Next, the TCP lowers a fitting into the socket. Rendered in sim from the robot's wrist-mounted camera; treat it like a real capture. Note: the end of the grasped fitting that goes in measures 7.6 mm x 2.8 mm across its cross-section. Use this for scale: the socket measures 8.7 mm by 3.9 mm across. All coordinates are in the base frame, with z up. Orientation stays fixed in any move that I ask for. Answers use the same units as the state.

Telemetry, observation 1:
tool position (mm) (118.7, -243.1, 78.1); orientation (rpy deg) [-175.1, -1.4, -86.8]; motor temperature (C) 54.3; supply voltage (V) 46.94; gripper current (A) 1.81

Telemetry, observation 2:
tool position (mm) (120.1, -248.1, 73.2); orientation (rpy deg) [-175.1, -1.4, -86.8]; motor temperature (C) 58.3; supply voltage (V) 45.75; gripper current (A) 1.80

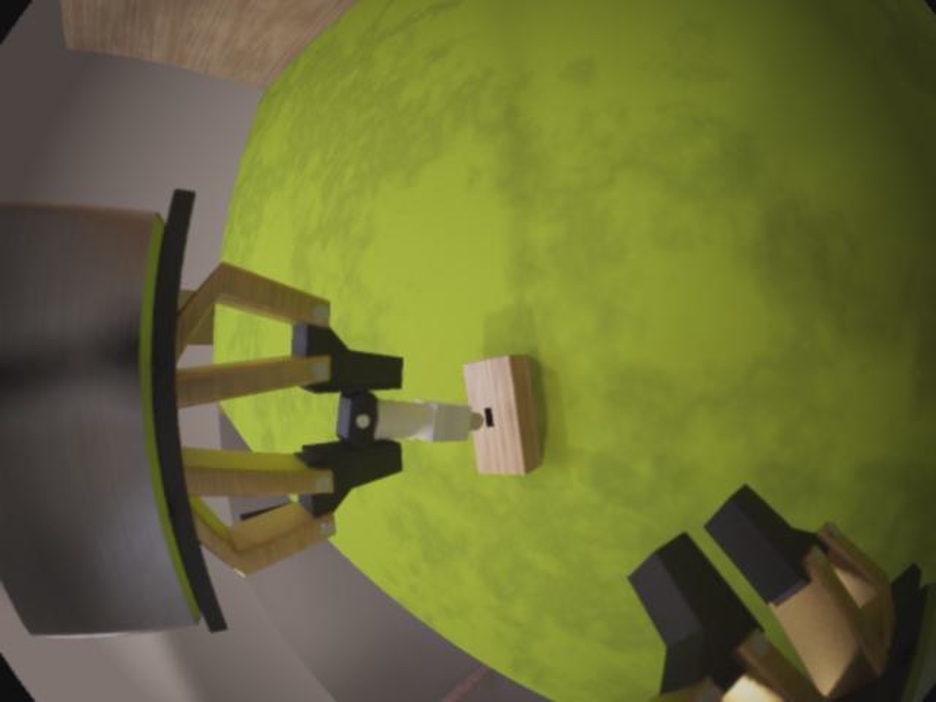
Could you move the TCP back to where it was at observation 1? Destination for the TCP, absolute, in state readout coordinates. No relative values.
(118.7, -243.1, 78.1)
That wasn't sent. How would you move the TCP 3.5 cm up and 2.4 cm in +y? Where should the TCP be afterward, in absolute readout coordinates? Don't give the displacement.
(120.1, -224.1, 108.2)
